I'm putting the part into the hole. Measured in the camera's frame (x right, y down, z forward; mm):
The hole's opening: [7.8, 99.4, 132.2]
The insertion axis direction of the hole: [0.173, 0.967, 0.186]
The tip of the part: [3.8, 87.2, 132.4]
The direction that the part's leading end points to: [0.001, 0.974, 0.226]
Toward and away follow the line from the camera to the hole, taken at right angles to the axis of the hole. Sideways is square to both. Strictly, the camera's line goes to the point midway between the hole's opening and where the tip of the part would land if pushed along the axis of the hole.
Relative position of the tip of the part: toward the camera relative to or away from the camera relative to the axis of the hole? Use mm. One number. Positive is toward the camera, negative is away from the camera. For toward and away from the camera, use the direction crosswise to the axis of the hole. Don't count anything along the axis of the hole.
-3
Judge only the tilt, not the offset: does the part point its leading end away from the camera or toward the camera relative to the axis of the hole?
Away
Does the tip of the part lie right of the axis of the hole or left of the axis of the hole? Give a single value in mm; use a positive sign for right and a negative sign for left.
-1
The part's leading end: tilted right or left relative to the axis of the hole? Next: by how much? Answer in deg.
Left, 10°
